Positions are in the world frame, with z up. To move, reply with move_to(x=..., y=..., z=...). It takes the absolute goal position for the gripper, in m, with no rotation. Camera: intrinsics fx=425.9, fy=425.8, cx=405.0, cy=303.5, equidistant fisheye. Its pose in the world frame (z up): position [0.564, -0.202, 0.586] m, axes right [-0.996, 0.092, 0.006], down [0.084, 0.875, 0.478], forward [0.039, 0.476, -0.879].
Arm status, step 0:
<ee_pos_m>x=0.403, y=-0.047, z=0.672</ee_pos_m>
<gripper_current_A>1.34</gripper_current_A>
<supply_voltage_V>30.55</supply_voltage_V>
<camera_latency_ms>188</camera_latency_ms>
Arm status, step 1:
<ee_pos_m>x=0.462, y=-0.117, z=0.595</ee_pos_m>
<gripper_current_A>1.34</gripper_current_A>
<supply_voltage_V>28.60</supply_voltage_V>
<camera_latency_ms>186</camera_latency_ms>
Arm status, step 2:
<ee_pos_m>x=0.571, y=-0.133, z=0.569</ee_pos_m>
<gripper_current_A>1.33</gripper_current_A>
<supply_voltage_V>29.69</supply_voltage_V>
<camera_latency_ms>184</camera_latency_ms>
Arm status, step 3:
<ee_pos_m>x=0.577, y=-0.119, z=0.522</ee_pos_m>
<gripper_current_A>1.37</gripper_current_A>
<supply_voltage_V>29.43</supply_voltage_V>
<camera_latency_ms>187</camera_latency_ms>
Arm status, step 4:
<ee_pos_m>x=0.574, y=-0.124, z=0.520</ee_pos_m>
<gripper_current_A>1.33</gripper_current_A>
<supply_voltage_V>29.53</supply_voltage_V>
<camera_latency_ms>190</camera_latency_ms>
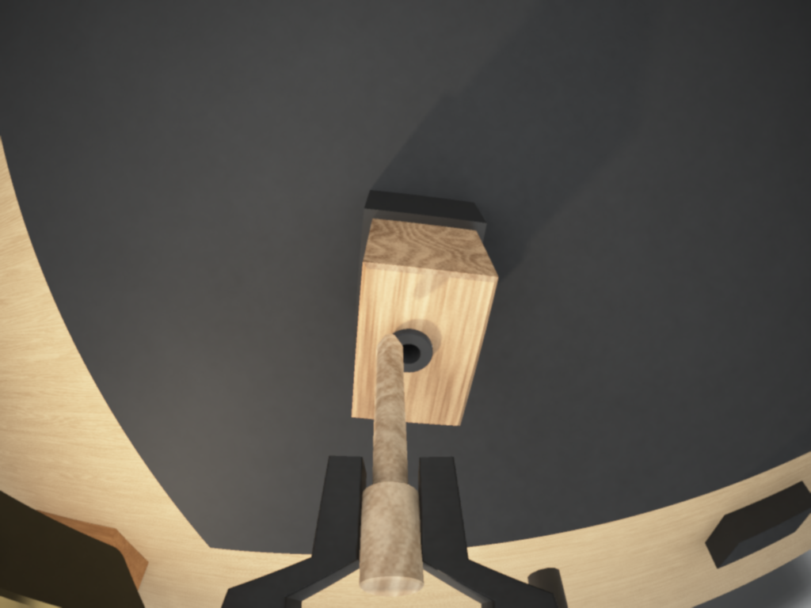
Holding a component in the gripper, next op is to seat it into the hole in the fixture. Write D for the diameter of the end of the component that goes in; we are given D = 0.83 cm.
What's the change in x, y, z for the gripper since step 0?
x=0.171, y=-0.077, z=-0.152
